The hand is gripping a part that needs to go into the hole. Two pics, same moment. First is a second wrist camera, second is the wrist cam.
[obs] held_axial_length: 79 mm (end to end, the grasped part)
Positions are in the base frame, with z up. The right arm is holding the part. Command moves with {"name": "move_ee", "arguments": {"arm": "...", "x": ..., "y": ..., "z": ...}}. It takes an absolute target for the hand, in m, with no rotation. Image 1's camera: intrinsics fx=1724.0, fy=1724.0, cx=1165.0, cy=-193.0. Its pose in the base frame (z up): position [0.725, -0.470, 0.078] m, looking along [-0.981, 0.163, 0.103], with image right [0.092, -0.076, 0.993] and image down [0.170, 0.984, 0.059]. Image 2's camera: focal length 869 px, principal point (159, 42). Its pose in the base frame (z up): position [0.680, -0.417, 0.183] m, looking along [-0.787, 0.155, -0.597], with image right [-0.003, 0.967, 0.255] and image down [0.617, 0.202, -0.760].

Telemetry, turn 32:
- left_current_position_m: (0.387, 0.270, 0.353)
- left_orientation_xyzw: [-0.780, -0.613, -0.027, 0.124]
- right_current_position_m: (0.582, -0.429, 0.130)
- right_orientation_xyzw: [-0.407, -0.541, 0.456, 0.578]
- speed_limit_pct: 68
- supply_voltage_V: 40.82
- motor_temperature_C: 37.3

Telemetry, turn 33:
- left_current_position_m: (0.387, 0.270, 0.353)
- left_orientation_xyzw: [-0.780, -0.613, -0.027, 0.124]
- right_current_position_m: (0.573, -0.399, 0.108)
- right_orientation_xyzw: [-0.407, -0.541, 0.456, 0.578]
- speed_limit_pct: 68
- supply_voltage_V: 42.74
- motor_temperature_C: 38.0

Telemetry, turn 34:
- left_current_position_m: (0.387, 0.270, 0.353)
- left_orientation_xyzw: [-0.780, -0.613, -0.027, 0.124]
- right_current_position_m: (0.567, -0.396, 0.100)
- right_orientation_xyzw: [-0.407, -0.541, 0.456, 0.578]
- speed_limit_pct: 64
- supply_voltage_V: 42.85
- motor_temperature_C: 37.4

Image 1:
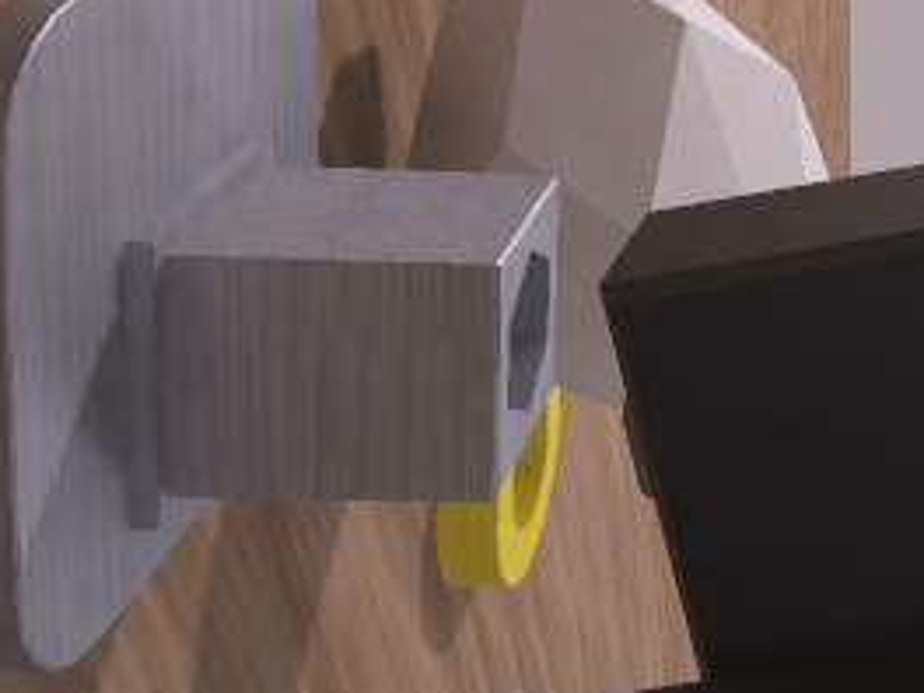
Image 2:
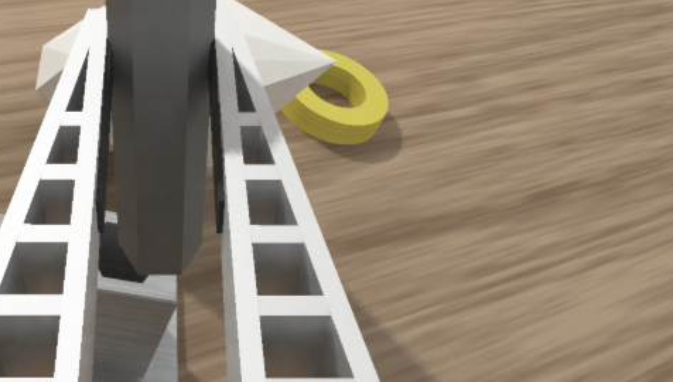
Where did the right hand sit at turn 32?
(0.582, -0.429, 0.130)
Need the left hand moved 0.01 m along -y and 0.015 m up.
{"name": "move_ee", "arguments": {"arm": "left", "x": 0.387, "y": 0.260, "z": 0.368}}
